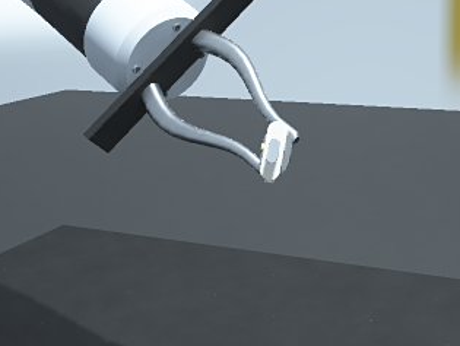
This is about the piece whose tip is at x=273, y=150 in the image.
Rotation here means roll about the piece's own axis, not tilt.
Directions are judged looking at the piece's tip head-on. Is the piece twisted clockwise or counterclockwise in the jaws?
counterclockwise
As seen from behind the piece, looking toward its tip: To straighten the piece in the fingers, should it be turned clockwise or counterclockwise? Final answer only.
counterclockwise
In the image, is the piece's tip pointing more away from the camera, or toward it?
toward
